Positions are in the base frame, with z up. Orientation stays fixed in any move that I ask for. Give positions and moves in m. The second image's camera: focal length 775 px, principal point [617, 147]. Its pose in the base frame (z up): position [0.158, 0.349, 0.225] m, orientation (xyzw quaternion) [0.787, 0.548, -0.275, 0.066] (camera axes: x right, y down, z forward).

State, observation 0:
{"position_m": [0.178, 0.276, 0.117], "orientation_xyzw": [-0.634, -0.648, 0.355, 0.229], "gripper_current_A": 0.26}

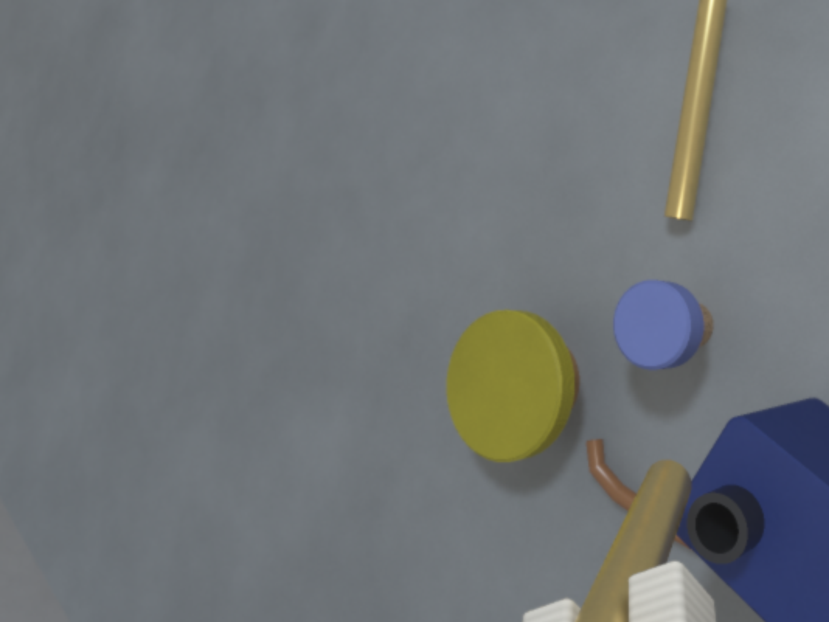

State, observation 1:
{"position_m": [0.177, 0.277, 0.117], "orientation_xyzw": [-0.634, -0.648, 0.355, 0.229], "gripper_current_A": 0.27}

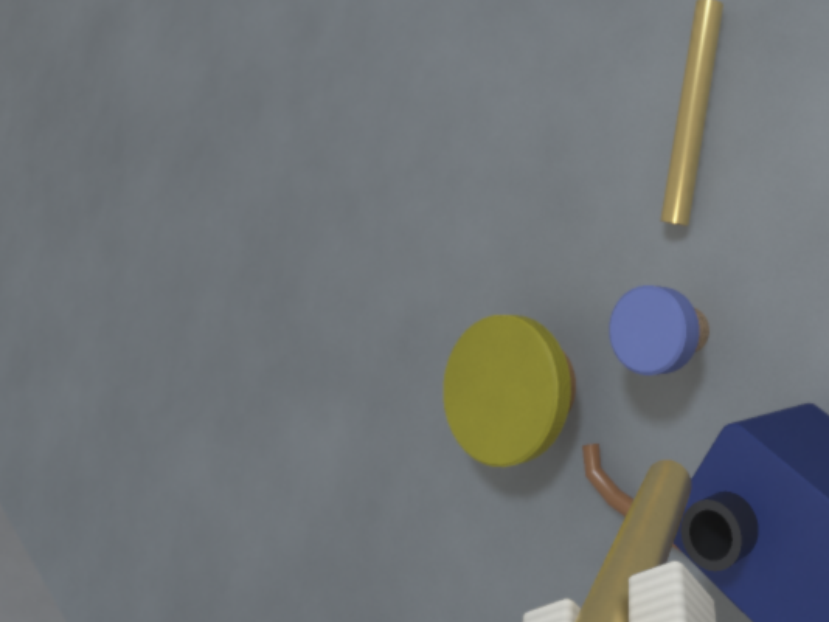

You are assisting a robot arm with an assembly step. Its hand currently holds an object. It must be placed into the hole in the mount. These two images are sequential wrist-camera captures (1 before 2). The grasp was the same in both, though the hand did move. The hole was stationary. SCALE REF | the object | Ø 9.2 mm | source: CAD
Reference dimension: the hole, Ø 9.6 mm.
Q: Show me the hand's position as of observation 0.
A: [0.178, 0.276, 0.117]
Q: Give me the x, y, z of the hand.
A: [0.177, 0.277, 0.117]
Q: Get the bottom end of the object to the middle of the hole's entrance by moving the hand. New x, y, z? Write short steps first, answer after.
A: Now at [0.177, 0.277, 0.117]
Move by [0.012, 0.000, -0.013]
x: 0.177 + 0.012 = 0.189
y: 0.277 + 0.000 = 0.277
z: 0.117 - 0.013 = 0.104
Final answer: [0.189, 0.277, 0.104]
